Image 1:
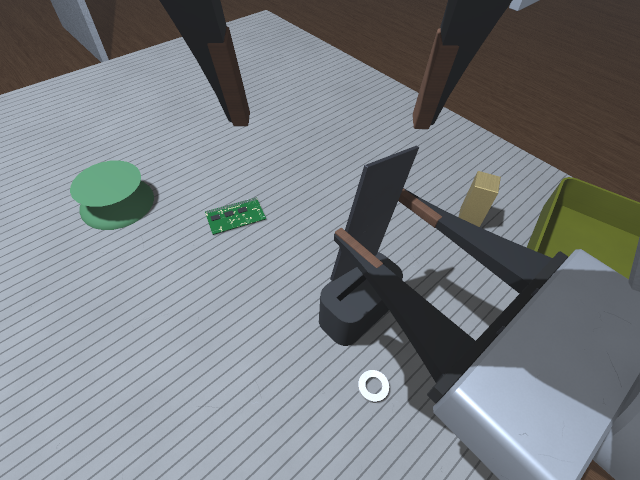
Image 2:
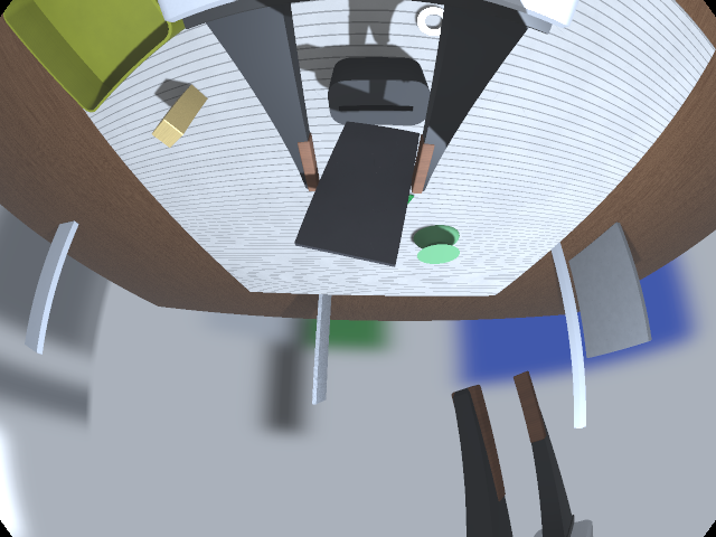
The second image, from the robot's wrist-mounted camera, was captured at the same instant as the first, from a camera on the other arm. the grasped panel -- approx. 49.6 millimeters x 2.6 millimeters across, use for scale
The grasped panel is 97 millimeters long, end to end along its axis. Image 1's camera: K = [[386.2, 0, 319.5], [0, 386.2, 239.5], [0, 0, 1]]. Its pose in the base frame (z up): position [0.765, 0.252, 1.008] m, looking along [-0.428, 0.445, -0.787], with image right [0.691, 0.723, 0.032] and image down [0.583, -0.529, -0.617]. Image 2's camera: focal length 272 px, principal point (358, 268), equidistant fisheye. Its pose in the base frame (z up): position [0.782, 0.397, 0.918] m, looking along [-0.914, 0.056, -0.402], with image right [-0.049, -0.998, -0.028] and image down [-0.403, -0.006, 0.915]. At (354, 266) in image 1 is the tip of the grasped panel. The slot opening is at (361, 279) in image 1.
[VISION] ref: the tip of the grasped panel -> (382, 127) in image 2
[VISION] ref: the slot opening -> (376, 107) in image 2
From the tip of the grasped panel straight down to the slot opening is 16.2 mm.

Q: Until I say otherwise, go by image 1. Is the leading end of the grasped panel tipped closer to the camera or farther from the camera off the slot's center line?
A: Closer
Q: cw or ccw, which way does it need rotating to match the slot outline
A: ccw
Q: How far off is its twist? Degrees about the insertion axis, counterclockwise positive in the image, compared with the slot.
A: -2
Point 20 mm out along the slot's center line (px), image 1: (364, 265)
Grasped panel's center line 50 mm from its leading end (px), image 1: (372, 216)
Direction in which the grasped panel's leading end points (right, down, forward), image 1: [-0.18, 0.72, 0.67]
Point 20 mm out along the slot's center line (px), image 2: (376, 123)
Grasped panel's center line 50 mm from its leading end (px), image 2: (366, 180)
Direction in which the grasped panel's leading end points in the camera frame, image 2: [0.24, -0.90, 0.37]
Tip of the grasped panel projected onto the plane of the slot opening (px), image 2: (382, 114)
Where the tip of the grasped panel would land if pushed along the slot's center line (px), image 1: (352, 278)
